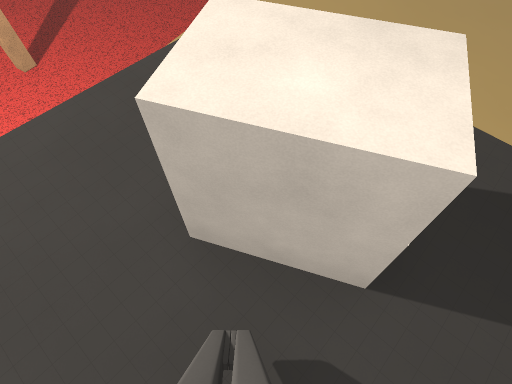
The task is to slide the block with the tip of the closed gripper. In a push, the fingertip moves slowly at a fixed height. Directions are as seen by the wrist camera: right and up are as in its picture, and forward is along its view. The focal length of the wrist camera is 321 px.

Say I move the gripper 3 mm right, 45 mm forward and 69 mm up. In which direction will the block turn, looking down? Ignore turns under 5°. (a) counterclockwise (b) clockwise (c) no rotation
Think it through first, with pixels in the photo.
The push goes from [231, 333] to [242, 177].
In the photo, it goes mostly up.
The center of mass is at [298, 157]. Projected to the push's height, it's at [290, 198].
The push's line passes left of the center of mass.
Pushing up, left of the center of mass, turns it clockwise.
Answer: b

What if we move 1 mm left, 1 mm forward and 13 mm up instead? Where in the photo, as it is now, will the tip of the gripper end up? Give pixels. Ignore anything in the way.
[229, 301]
